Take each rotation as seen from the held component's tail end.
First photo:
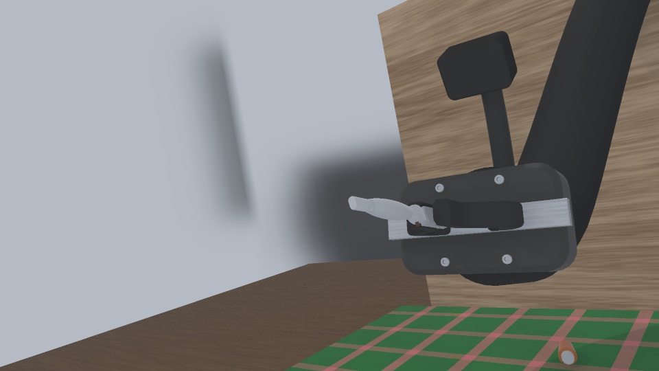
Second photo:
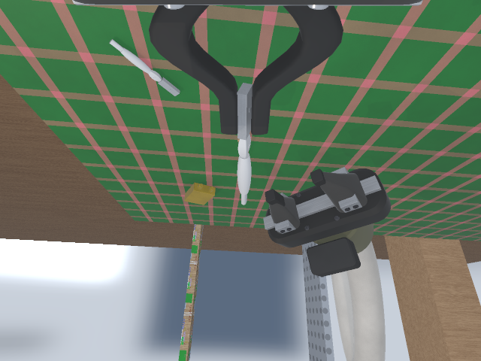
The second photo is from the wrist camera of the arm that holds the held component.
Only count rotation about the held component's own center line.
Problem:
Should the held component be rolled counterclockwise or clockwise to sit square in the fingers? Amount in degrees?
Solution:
17° counterclockwise
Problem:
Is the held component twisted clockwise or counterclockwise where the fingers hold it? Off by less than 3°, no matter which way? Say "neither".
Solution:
Clockwise
